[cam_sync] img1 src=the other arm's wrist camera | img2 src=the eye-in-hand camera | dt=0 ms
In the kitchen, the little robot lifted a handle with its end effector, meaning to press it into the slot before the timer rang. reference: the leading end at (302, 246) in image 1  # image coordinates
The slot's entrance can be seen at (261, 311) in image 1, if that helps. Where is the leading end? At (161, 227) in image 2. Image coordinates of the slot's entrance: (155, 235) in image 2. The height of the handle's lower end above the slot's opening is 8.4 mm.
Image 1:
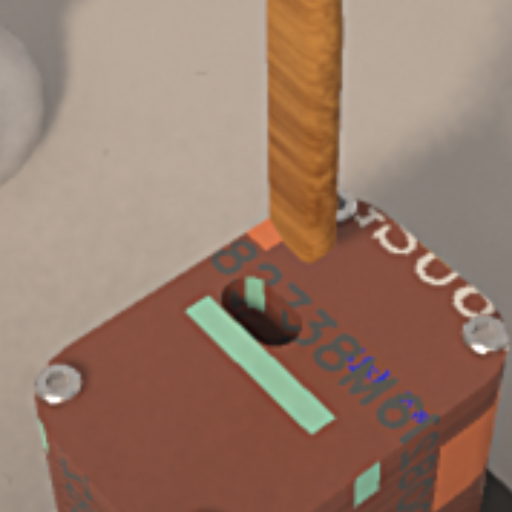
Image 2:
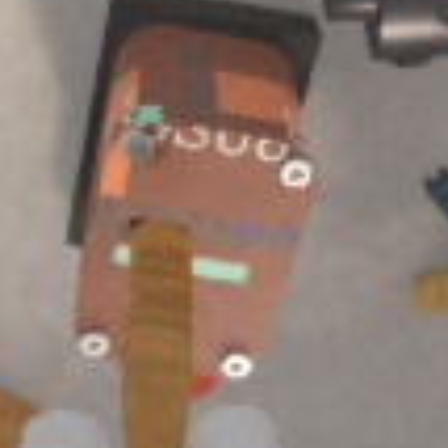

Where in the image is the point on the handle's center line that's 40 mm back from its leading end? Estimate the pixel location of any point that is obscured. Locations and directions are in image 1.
(304, 31)
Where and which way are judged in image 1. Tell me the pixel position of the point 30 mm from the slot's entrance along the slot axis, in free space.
(258, 168)
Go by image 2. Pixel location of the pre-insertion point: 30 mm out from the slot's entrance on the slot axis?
(153, 330)
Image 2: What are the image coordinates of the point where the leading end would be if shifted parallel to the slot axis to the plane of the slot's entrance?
(161, 203)
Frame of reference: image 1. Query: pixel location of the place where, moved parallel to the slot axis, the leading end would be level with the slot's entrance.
(301, 283)
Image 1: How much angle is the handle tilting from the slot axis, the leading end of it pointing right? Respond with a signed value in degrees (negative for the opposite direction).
0
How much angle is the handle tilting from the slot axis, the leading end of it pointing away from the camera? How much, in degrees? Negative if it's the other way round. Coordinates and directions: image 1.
-1
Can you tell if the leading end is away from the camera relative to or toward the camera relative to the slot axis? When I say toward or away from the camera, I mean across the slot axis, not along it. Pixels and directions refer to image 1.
Away
